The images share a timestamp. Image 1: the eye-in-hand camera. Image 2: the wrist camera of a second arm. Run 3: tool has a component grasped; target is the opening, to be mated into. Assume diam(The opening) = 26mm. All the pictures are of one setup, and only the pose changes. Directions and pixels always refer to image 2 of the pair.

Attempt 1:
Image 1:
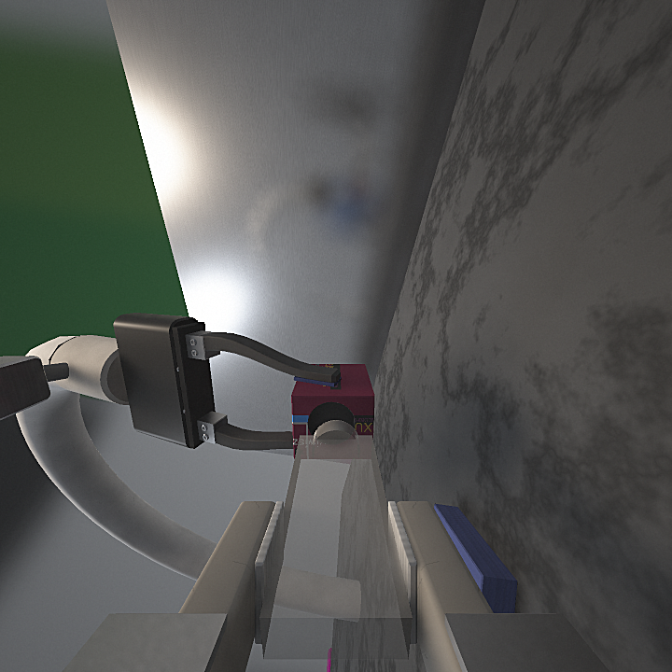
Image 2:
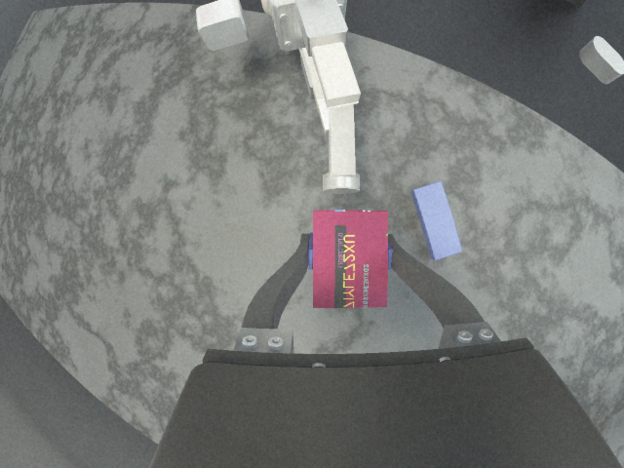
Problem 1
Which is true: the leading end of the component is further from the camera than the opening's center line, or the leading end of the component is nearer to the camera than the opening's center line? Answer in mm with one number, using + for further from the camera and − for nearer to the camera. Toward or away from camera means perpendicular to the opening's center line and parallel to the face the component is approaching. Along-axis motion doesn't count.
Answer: 2
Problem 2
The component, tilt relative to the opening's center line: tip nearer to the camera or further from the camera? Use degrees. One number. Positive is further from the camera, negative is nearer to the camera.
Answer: 0
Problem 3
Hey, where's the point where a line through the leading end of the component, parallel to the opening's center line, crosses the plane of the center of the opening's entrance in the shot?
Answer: (341,214)
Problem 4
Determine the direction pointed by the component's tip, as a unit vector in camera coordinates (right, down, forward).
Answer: [0.00, 1.00, -0.03]

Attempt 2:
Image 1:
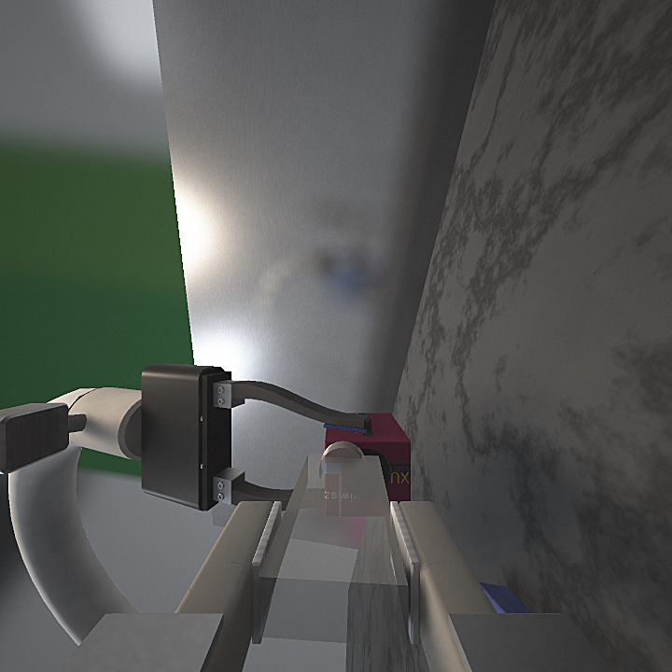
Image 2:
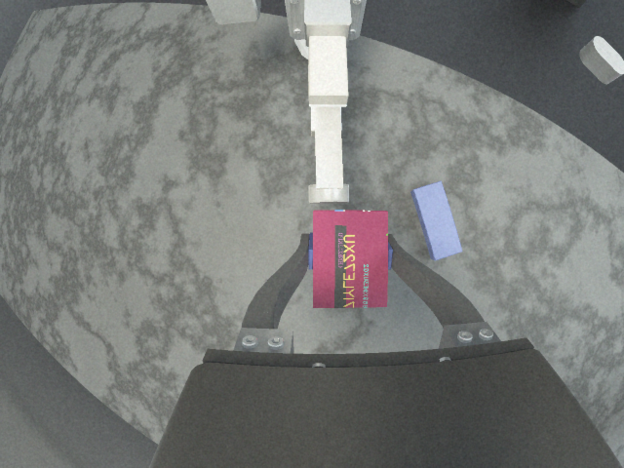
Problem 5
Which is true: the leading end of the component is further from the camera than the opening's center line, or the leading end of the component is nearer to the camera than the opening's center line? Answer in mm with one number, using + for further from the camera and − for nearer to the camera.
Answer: -13
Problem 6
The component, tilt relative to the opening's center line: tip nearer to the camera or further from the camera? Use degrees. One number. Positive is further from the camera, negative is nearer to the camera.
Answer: 4
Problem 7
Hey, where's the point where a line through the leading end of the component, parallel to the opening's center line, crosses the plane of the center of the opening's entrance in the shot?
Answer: (329,211)
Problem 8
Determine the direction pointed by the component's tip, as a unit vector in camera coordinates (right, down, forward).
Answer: [0.02, 1.00, 0.04]

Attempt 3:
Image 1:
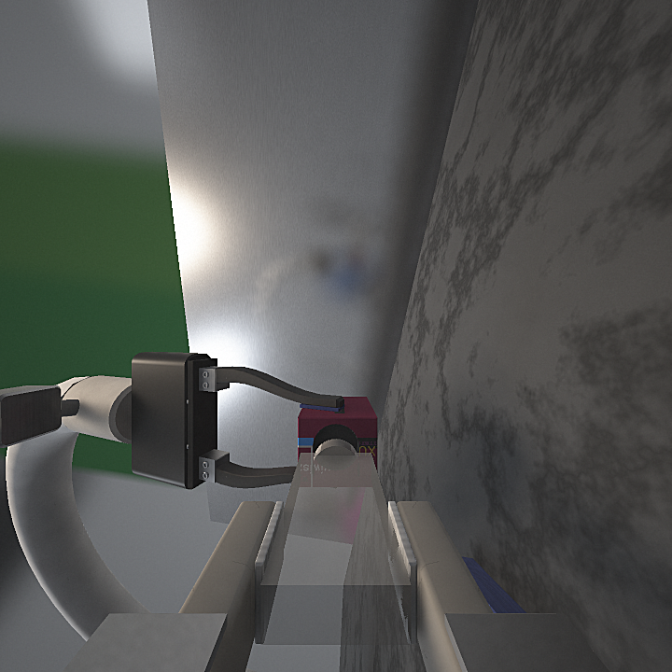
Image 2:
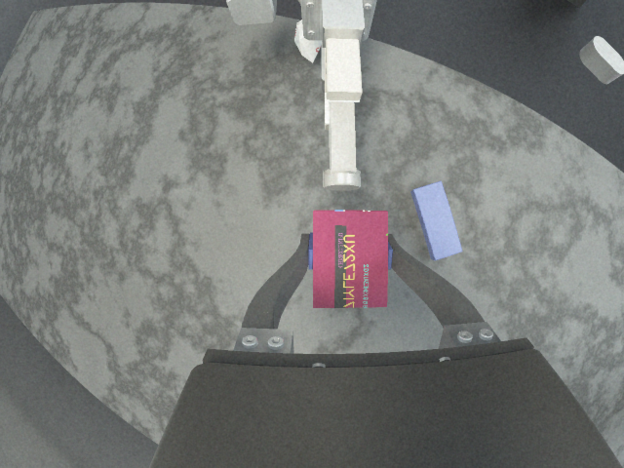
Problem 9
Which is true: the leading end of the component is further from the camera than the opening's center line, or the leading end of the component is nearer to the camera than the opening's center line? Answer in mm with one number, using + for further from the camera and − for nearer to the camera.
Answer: 0
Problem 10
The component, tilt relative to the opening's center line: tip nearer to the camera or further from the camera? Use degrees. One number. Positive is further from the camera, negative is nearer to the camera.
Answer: 0
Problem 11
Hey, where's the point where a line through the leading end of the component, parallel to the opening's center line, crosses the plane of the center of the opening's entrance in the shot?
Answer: (341,213)
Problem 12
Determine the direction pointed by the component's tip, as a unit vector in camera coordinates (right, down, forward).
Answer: [0.00, 1.00, -0.03]

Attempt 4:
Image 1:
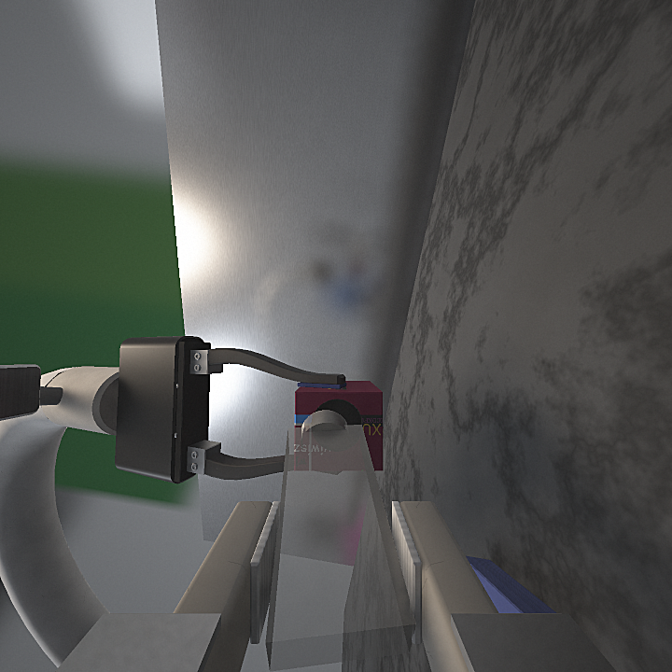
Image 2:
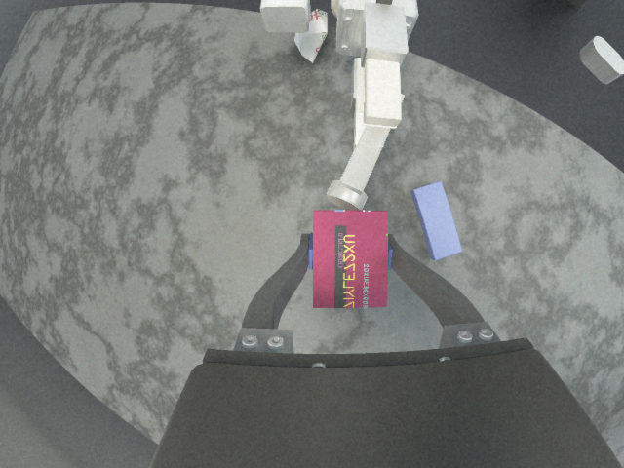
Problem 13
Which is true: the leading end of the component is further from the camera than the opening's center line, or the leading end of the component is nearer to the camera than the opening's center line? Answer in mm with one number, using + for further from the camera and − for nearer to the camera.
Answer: -6
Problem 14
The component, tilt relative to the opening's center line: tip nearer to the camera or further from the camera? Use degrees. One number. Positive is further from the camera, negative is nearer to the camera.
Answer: -8
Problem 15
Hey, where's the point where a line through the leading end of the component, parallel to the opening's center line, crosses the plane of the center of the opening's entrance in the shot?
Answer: (342,212)
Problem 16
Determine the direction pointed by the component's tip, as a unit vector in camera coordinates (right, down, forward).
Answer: [-0.43, 0.90, -0.11]
